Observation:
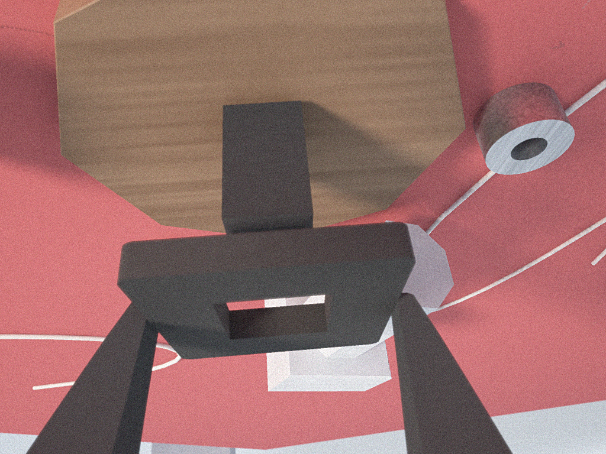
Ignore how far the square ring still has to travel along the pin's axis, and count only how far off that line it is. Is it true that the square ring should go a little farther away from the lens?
No

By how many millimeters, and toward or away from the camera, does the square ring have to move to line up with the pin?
1.3 mm toward the camera.

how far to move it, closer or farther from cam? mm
closer, 1.3 mm
